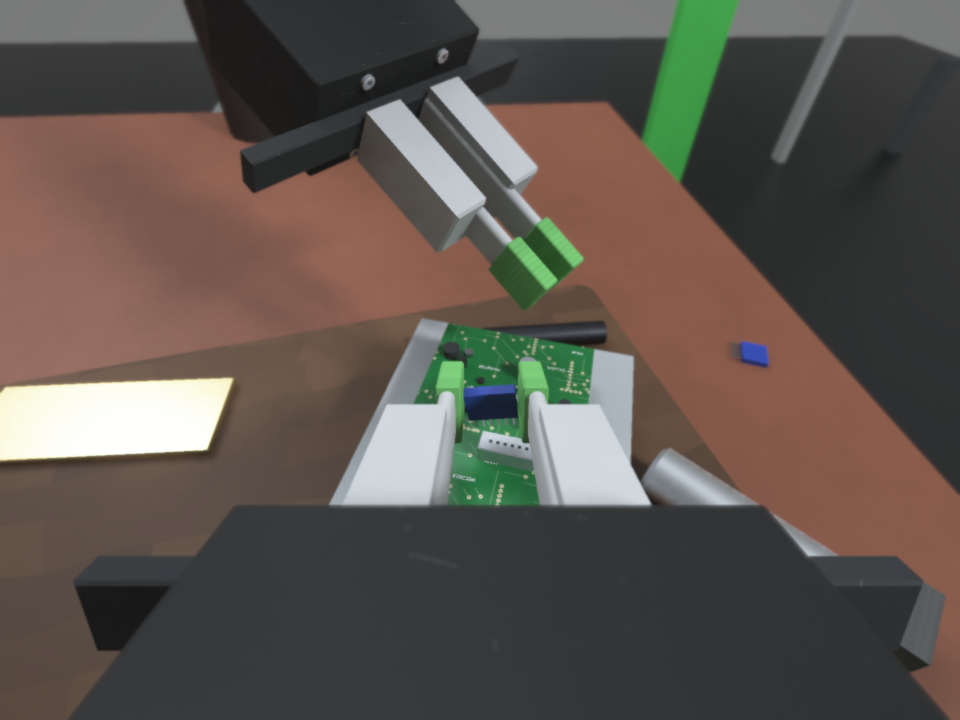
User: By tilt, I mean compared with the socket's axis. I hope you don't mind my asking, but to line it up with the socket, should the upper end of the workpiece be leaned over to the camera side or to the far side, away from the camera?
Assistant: Far side
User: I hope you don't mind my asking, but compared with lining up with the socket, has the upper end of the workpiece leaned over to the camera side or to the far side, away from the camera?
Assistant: Camera side
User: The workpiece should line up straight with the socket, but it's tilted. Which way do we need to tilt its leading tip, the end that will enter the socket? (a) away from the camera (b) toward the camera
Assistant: b
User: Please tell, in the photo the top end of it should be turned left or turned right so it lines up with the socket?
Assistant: right
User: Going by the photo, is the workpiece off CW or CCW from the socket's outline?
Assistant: It's off 13° CCW.
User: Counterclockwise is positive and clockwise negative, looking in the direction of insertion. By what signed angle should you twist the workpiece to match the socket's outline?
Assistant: -13°
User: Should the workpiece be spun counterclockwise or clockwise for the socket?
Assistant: Clockwise
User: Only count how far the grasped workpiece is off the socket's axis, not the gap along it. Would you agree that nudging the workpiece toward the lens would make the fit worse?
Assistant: No
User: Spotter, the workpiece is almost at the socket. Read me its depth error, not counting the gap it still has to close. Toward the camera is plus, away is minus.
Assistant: -3.6 mm
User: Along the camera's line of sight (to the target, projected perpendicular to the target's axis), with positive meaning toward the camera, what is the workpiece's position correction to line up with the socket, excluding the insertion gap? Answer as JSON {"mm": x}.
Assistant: {"mm": 3.6}
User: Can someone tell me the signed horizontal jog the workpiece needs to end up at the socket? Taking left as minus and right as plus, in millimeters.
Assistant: +5.0 mm
